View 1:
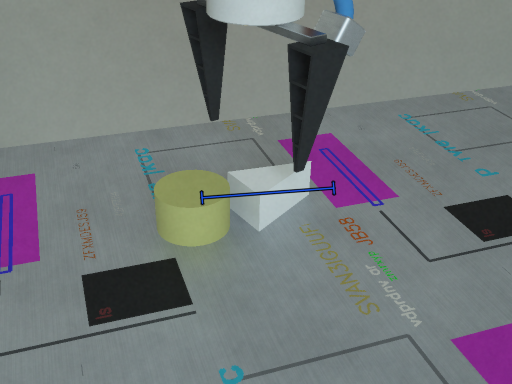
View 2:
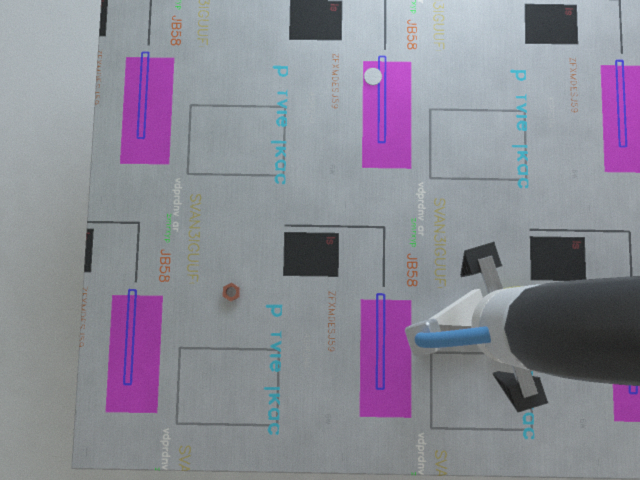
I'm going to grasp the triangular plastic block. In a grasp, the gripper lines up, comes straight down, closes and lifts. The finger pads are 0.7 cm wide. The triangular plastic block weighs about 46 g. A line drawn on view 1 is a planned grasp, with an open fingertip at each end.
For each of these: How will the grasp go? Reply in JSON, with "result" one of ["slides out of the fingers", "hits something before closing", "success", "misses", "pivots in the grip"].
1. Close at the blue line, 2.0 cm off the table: {"result": "hits something before closing"}
